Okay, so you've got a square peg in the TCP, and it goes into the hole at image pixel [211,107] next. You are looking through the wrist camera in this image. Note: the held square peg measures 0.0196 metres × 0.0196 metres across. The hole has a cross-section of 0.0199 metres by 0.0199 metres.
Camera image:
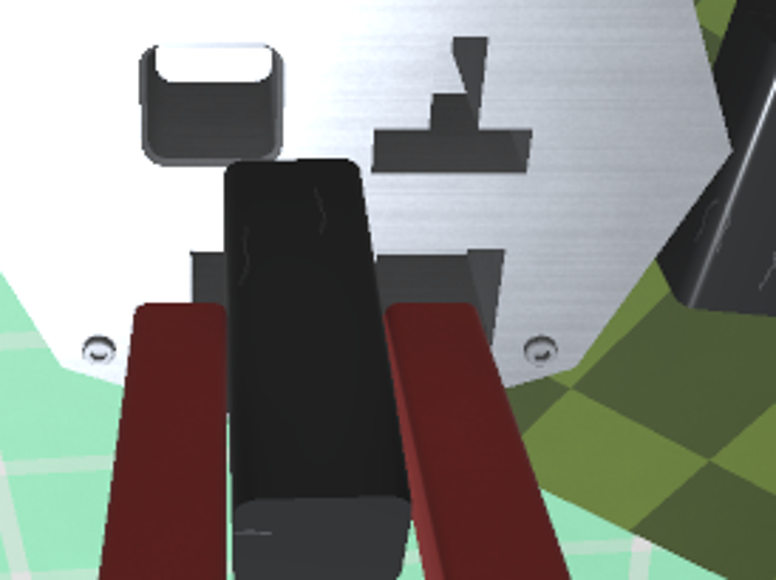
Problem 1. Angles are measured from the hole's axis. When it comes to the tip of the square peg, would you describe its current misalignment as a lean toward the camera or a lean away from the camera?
Toward
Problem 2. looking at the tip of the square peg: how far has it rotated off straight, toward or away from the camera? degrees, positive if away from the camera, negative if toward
-11°
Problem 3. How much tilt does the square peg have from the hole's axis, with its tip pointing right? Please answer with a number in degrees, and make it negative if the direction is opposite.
-1
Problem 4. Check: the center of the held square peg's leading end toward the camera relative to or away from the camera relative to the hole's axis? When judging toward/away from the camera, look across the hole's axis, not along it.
Away
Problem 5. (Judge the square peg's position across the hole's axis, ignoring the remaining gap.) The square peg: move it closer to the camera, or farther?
Closer
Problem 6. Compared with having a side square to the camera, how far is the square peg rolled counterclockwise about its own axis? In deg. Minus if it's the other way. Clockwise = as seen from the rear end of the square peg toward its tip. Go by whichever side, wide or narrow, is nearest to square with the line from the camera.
-5
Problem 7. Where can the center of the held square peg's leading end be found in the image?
(290, 207)
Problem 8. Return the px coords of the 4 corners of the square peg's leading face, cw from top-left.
(223, 160), (362, 158), (353, 251), (223, 253)
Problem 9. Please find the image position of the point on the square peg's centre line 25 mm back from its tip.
(303, 348)
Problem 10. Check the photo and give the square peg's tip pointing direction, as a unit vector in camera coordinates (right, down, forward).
[-0.03, -0.63, 0.77]
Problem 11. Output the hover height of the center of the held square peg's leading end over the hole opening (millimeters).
12.7 mm
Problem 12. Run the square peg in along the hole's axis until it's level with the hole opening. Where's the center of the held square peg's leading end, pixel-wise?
(287, 159)
